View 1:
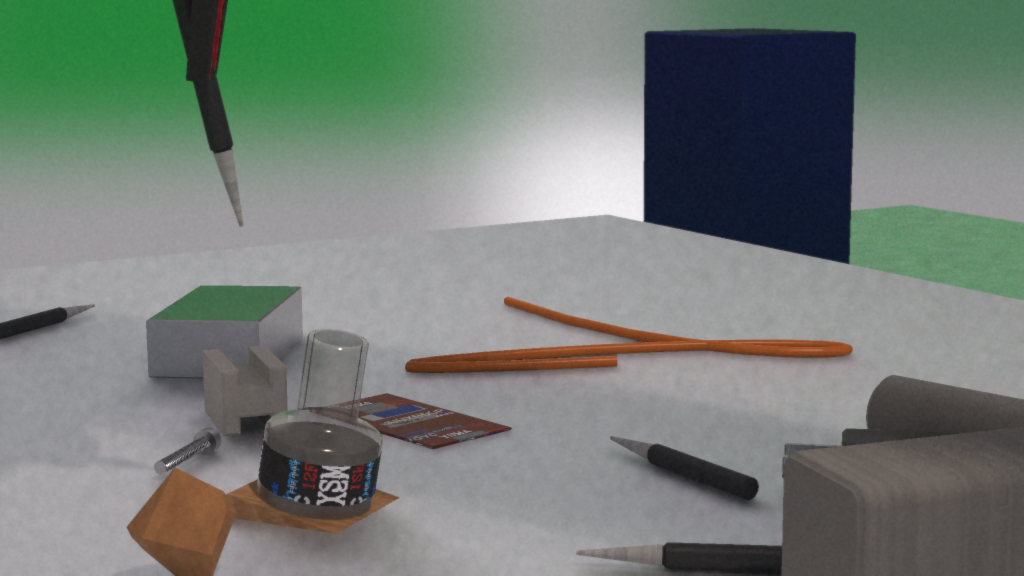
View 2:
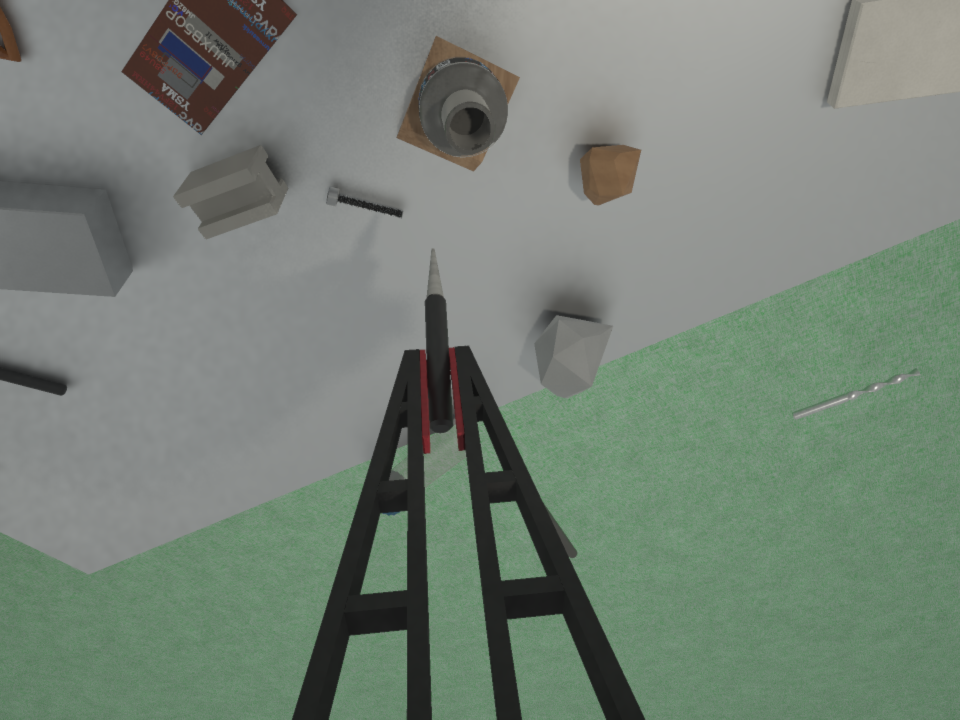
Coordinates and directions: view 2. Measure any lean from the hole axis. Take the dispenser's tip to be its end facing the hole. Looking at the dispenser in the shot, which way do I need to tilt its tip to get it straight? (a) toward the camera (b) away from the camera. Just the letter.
b
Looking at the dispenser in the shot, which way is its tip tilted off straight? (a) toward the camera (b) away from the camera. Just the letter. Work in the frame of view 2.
a
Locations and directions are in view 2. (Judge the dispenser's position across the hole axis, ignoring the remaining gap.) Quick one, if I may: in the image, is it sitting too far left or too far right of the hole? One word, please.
left
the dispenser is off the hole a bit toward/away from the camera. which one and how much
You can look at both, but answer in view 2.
away, 28 mm
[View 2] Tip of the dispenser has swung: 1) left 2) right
2
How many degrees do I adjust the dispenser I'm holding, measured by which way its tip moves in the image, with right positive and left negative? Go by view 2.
-4°
